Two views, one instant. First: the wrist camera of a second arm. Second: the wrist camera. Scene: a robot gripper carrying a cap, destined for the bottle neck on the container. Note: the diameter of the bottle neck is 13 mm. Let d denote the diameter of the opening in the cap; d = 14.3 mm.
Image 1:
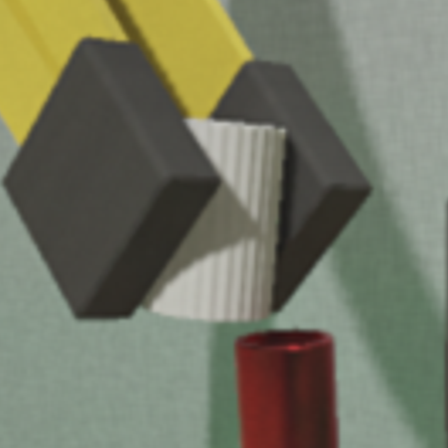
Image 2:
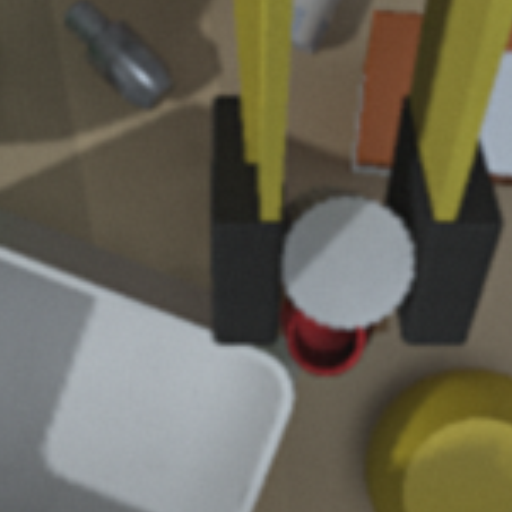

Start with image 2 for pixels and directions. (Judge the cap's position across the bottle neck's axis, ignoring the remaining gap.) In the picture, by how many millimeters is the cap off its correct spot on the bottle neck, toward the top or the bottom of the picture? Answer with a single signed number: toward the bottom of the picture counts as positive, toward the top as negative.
-16 mm
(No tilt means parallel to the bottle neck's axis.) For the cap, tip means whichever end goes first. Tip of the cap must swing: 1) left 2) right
2
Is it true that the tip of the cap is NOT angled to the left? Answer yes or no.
no
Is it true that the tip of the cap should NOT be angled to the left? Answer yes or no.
yes
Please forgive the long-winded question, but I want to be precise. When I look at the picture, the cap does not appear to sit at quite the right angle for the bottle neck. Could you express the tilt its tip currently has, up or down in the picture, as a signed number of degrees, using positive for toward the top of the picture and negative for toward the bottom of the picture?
+4°
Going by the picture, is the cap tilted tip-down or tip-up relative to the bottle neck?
tip-up
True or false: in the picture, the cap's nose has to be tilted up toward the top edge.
False
